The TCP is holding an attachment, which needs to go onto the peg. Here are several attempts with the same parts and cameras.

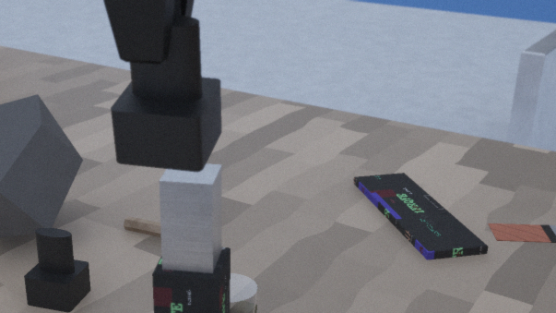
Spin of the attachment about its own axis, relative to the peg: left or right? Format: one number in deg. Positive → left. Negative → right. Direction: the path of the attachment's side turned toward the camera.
4
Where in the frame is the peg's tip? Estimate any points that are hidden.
x=191, y=172
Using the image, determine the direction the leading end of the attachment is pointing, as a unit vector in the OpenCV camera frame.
[0.03, 0.82, 0.58]

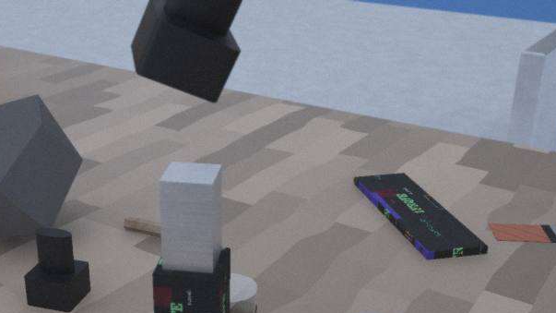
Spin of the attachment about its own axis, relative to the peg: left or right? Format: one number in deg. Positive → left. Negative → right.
-20
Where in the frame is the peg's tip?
x=191, y=172
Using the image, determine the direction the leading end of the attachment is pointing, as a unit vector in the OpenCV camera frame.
[-0.41, 0.80, 0.43]

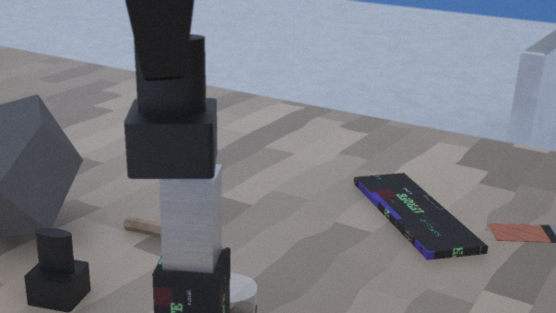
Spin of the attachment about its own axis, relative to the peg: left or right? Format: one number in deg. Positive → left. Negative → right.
-8
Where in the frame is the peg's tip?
x=191, y=172
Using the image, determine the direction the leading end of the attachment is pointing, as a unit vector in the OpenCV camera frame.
[0.02, 0.90, 0.44]

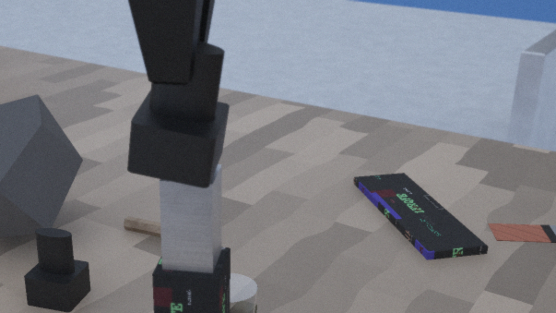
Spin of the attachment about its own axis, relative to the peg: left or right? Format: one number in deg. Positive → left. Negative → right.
0
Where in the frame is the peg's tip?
x=191, y=172
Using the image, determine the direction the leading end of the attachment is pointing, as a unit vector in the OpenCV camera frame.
[-0.13, 0.82, 0.56]

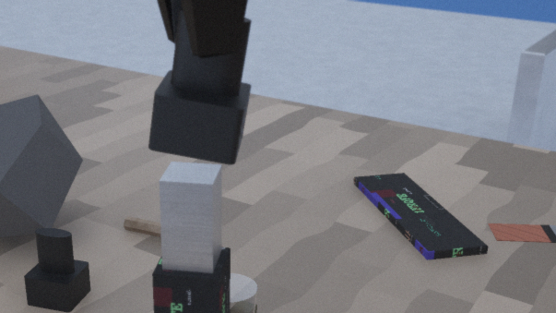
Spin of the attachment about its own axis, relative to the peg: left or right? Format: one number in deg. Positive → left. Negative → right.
-3
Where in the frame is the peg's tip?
x=191, y=172
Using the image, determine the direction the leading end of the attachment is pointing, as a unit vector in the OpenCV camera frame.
[-0.14, 0.88, 0.46]

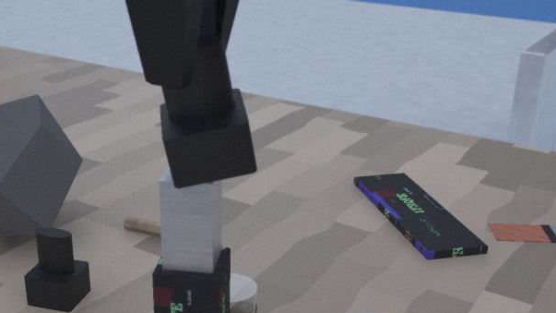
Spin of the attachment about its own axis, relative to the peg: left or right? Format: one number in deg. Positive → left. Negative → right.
-14
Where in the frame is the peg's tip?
x=191, y=172
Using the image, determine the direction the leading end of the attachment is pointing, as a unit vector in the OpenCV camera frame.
[0.18, 0.81, 0.55]

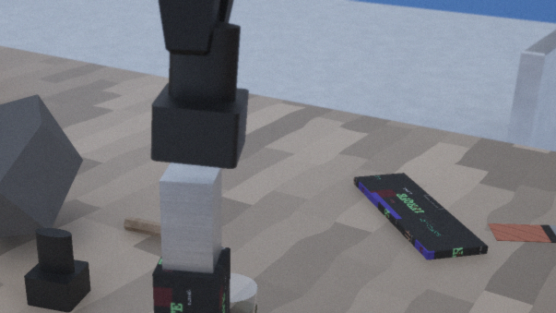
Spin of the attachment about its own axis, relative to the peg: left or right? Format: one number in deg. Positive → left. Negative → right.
-2
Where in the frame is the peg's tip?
x=191, y=172
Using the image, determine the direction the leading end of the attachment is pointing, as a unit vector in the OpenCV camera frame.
[-0.05, 0.89, 0.45]

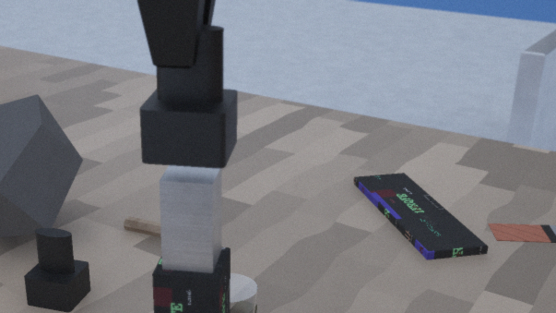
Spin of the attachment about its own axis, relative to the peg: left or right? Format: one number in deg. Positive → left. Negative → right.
0
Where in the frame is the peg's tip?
x=191, y=172
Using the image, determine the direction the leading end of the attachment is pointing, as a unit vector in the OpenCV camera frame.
[0.00, 0.90, 0.44]
